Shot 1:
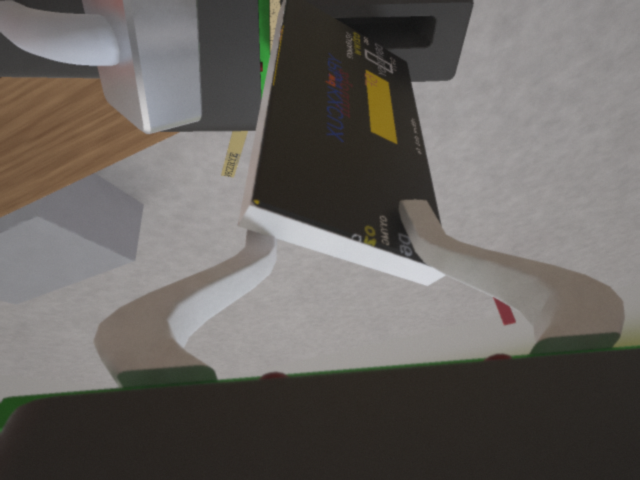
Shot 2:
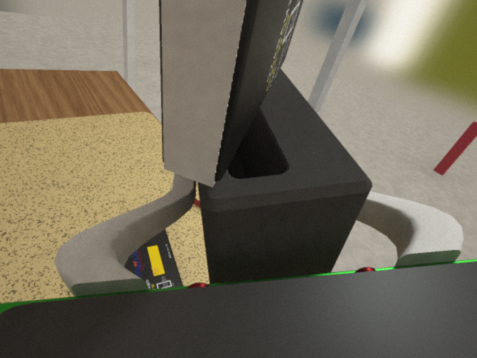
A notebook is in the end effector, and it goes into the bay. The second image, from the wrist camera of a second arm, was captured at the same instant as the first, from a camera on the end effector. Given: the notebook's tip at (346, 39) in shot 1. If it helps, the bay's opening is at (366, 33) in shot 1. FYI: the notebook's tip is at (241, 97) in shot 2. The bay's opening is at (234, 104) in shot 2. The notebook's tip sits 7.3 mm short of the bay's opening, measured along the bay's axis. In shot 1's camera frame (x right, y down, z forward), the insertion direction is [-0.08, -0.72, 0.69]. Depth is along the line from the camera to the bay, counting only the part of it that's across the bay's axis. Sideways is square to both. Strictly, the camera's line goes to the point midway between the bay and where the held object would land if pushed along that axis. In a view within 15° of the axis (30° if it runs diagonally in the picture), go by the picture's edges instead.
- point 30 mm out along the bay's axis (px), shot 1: (379, 57)
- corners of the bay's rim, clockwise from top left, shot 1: (296, 19), (437, 15), (431, 47), (298, 51)
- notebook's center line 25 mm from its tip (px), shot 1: (347, 70)
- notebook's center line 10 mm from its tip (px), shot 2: (249, 58)
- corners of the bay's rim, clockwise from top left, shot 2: (202, 66), (237, 65), (290, 171), (230, 178)
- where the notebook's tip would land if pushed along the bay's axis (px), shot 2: (240, 123)
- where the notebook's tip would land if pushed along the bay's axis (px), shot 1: (344, 34)
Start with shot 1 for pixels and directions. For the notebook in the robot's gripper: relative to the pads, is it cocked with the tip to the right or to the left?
right
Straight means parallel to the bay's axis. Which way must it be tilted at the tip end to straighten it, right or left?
left
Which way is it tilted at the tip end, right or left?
right
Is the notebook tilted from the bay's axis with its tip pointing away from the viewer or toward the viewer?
toward
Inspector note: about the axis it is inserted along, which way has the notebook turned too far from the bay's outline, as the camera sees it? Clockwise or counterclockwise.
clockwise
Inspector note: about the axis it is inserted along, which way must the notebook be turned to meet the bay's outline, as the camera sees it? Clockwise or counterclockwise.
counterclockwise
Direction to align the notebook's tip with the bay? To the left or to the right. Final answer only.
right
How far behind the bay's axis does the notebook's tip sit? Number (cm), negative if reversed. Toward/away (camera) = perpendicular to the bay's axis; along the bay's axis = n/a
-0.5
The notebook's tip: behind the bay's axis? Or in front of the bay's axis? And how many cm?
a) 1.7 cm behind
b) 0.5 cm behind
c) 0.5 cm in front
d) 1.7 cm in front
c
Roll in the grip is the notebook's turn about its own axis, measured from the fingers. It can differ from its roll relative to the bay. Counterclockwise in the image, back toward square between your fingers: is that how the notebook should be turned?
Yes
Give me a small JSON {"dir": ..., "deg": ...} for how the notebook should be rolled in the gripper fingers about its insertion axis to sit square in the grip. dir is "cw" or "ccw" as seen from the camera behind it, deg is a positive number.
{"dir": "ccw", "deg": 28}
